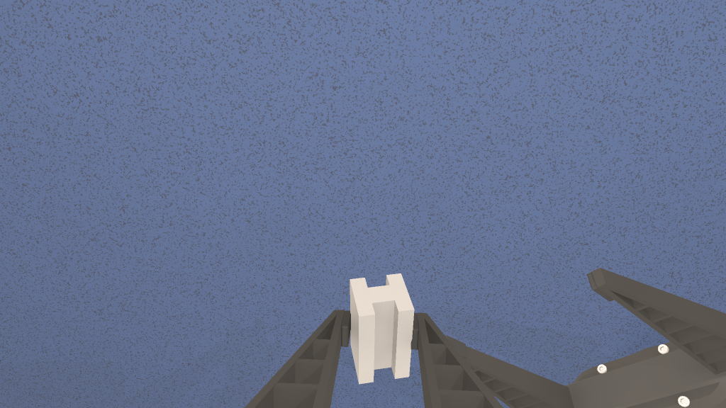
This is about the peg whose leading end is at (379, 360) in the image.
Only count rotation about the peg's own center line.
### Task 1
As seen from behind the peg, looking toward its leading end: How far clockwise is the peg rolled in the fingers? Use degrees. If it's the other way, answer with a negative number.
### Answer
-13
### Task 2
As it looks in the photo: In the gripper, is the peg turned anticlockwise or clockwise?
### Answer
anticlockwise
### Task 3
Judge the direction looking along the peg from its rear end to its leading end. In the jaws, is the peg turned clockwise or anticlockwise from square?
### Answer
anticlockwise
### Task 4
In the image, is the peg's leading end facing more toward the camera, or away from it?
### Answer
away
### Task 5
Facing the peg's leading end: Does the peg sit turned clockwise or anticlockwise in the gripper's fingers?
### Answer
clockwise
